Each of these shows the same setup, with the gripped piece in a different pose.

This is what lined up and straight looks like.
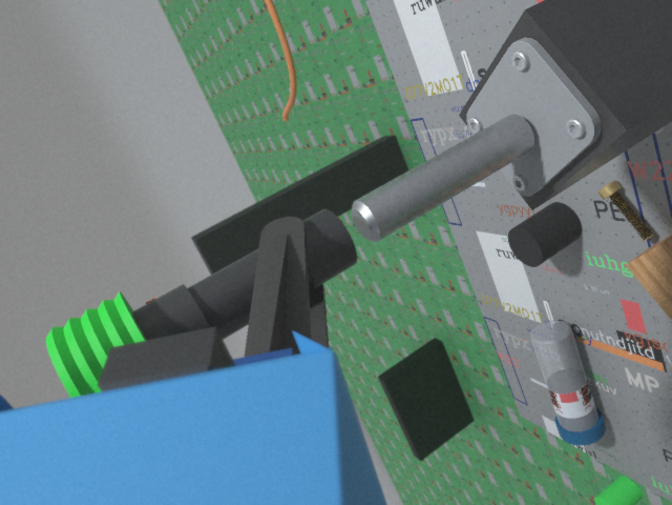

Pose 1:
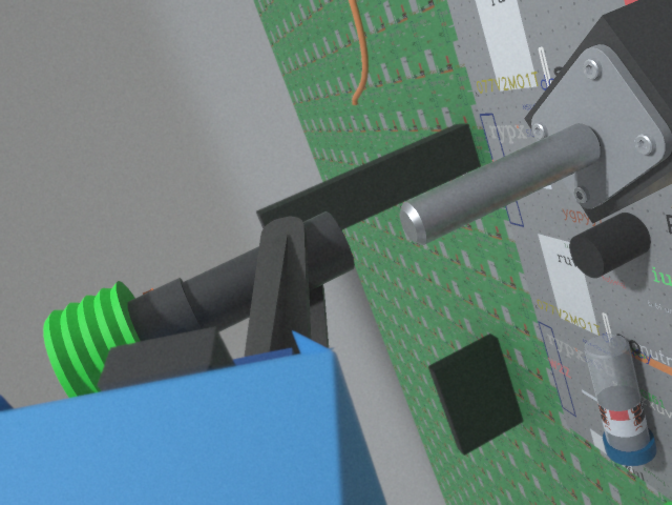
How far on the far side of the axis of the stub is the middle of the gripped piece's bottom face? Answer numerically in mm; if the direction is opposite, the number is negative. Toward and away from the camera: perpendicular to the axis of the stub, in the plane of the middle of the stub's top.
0.9

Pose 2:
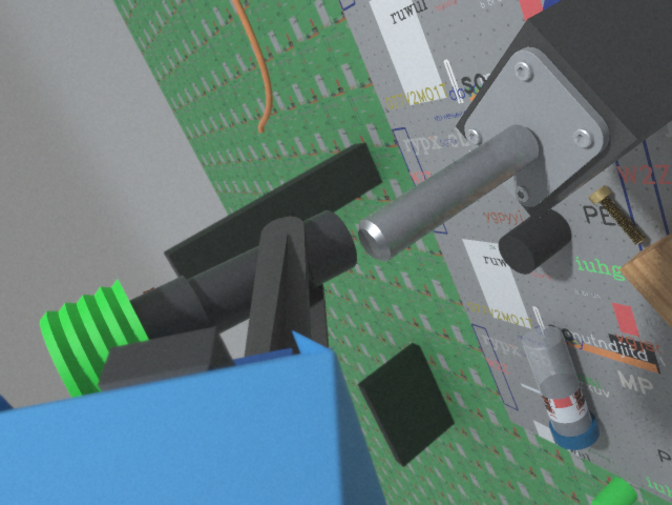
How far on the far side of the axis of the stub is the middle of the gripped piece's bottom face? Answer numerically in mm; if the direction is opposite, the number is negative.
6.0

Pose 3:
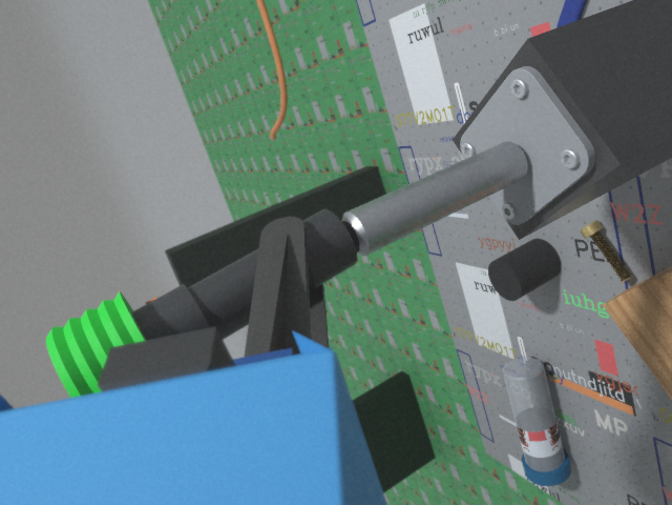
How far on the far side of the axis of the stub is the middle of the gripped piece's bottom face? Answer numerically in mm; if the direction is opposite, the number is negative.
1.8

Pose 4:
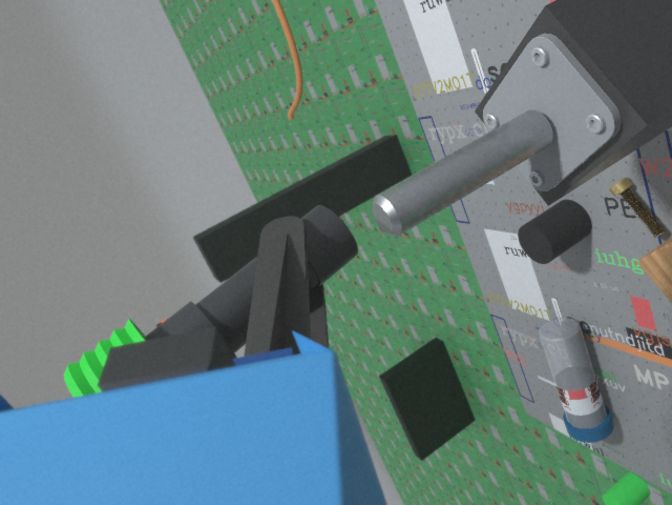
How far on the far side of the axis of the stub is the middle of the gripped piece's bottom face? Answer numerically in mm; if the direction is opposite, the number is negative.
0.9

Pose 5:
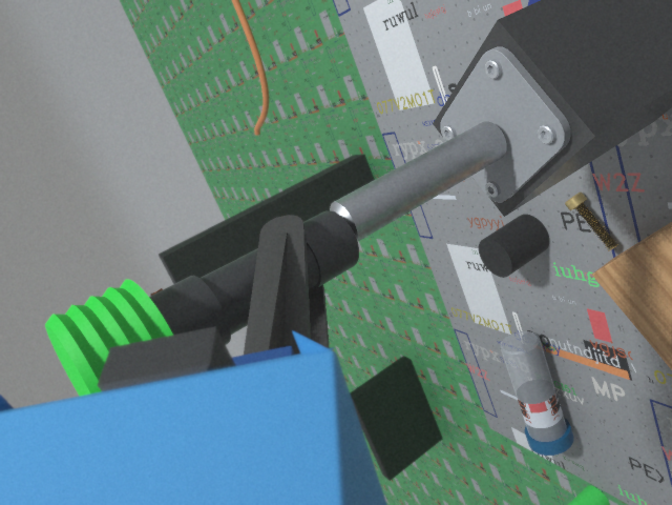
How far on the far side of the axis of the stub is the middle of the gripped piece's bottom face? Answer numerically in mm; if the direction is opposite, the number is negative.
0.7
